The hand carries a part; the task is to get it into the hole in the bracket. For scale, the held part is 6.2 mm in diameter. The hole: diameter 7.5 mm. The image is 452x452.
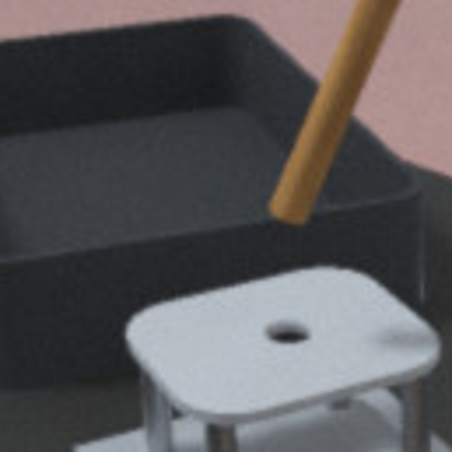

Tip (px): [287, 213]
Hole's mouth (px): [289, 331]
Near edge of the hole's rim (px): [289, 341]
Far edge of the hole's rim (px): [289, 320]
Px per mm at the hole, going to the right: 5.9
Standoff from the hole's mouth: 23.1 mm
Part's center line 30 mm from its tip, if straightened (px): [282, 32]
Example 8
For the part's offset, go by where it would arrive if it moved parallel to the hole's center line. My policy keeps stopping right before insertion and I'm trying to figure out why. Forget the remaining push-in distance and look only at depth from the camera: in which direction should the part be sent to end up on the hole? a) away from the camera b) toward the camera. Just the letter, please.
a
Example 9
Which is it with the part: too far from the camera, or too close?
Too close to the camera, 3.1 mm.
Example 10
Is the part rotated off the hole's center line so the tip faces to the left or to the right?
Left
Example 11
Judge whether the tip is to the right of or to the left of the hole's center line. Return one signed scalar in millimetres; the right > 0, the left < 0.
0.3
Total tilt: 23°
